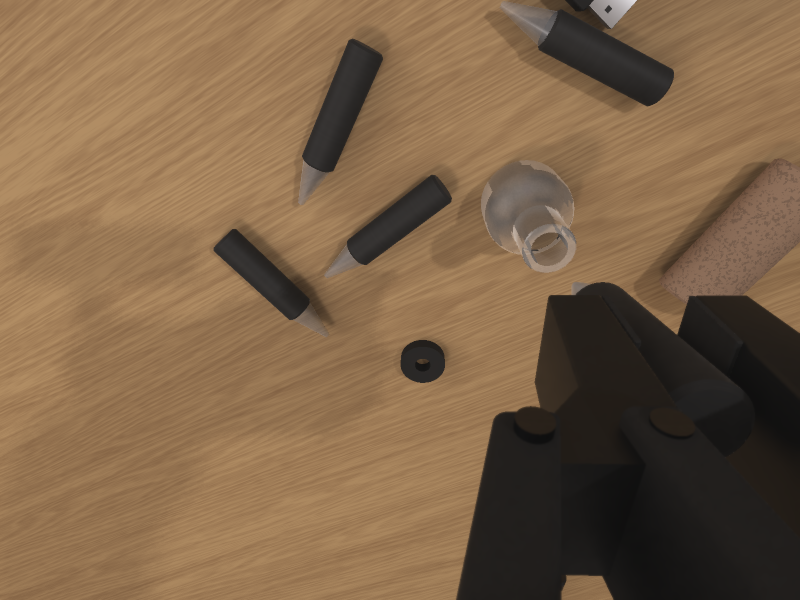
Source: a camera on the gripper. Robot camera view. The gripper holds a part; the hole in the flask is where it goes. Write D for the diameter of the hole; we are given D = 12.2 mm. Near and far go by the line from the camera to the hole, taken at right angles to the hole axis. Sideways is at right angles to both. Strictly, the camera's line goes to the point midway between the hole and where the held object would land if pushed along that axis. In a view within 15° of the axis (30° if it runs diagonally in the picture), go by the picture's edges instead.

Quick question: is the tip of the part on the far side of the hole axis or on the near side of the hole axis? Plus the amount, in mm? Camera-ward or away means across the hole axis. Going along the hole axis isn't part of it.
5.3 mm to the near side

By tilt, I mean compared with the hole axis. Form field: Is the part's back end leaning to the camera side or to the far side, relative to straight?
The back end leans 9.1° to the camera side.
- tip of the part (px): (576, 285)
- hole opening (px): (549, 249)
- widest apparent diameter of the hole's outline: 38 px
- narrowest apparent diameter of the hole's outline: 32 px
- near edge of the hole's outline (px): (541, 235)
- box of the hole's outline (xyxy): [530, 232, 568, 265]
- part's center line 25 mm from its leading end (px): (607, 320)
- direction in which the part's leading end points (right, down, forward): [0.08, -0.32, 0.94]
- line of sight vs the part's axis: 23.2 degrees
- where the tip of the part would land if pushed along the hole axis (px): (546, 234)
